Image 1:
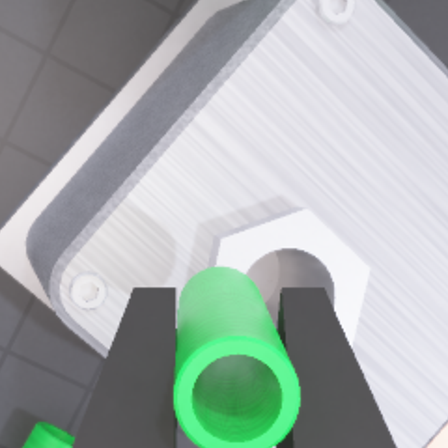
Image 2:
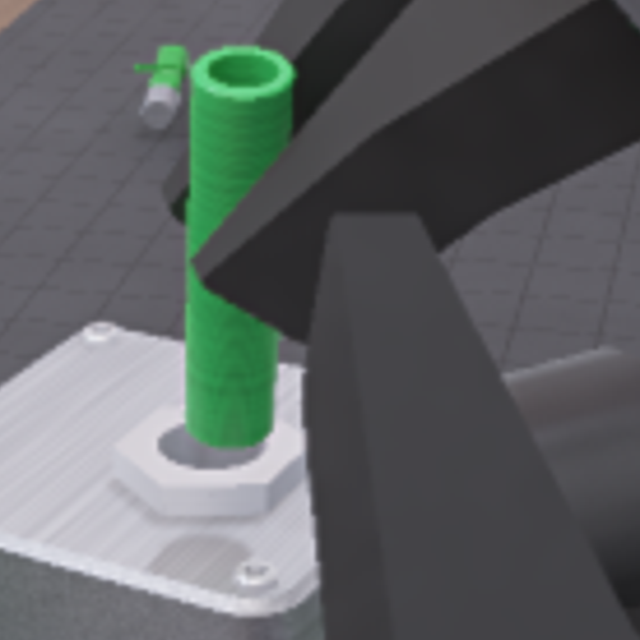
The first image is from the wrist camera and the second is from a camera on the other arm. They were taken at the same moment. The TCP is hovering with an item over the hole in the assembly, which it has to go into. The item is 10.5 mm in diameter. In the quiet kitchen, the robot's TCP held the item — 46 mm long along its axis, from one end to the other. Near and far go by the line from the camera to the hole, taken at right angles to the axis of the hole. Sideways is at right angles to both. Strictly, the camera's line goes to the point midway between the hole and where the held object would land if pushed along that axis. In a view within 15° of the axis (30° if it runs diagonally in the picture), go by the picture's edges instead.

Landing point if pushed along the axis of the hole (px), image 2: (230, 486)
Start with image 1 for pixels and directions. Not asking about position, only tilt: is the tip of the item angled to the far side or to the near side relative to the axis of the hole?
Far side
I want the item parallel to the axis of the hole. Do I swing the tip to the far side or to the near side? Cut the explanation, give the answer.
Near side
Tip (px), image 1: (220, 308)
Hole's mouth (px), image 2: (212, 443)
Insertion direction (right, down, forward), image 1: [-0.20, -0.20, 0.96]
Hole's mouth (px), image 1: (287, 298)
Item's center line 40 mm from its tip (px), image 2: (240, 124)
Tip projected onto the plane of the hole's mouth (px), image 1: (205, 297)
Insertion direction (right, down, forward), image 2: [0.06, 0.91, 0.42]
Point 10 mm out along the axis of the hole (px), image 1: (310, 311)
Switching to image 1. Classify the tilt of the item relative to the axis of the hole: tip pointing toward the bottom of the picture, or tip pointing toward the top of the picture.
Up
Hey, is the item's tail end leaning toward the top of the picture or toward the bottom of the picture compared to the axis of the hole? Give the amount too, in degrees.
Down, 6°
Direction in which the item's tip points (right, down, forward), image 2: [0.03, 0.81, 0.59]
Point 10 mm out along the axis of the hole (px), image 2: (210, 370)
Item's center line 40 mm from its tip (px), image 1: (233, 381)
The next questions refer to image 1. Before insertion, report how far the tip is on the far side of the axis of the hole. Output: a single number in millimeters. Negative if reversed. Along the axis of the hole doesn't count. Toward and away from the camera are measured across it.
-9.8
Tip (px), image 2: (229, 421)
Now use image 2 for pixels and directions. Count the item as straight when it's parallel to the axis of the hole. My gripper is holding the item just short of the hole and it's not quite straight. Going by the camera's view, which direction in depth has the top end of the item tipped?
Toward the camera
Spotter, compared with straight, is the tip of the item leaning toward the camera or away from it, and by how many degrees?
Away from the camera, 11°
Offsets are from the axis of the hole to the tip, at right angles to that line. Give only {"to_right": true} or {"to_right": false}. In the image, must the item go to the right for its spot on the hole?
{"to_right": false}
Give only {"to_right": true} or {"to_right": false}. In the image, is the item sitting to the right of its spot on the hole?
{"to_right": true}
